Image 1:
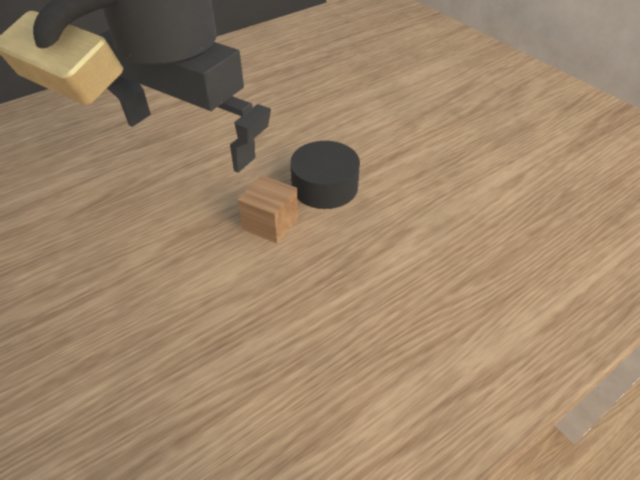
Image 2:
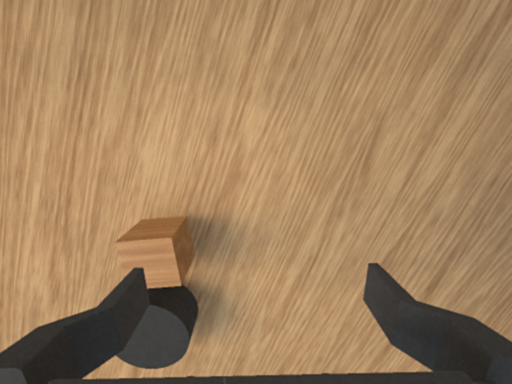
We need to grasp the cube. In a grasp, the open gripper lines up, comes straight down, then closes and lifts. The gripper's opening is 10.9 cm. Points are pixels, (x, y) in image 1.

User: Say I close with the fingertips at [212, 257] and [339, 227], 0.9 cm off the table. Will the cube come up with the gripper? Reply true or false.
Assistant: false
